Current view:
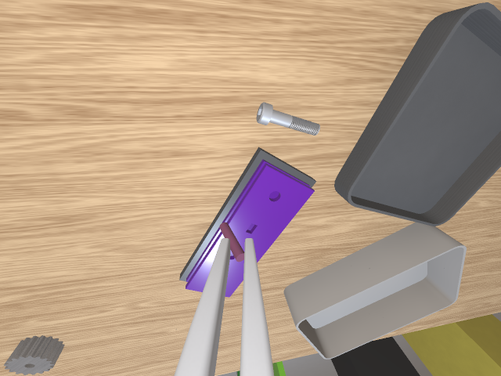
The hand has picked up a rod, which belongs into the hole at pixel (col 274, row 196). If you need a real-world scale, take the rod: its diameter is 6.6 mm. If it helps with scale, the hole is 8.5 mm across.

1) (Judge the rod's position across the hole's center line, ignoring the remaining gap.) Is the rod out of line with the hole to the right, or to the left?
left

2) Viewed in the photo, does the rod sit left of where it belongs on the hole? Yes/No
Yes

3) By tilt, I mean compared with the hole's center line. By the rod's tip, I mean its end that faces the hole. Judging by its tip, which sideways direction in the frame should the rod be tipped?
Right

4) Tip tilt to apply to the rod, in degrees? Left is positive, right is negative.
-14°

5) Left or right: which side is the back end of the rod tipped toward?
Right

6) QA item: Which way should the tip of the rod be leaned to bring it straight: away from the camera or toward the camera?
The tip should be leaned 6° away from the camera.

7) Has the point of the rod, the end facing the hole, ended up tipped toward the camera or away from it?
Toward the camera

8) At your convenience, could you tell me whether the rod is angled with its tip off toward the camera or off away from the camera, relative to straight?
Toward

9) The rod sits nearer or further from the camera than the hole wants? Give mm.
Further, 10.7 mm.
